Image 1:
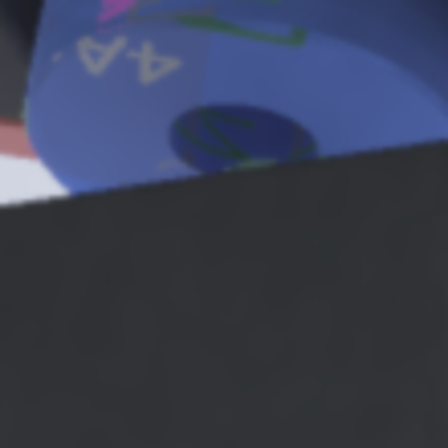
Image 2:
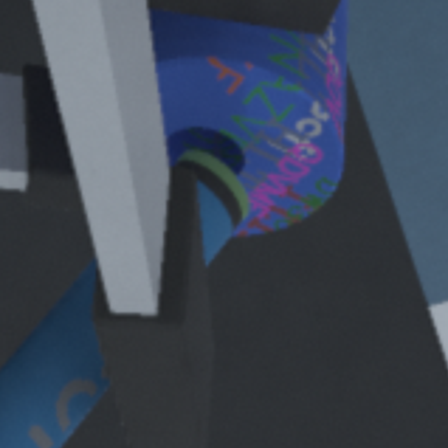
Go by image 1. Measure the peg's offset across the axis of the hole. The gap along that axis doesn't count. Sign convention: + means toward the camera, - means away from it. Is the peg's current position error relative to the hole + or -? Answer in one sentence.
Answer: The error is -.

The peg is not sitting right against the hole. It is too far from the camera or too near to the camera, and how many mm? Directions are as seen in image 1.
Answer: Too far from the camera, by 0.8 mm.

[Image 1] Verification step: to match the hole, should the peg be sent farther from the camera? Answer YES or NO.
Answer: NO

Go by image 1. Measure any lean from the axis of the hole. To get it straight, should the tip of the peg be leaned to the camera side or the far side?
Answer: Lean it 27° to the camera side.

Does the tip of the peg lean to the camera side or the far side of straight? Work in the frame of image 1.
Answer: It leans to the far side, by 27°.

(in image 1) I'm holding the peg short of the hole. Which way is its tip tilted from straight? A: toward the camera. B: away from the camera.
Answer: B

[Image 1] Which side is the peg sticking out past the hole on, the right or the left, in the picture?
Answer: right

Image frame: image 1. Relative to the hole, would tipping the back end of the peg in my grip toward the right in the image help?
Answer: Yes

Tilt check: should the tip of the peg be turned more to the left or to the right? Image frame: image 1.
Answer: left

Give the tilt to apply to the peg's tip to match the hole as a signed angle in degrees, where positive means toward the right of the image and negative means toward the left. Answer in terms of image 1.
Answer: -15°
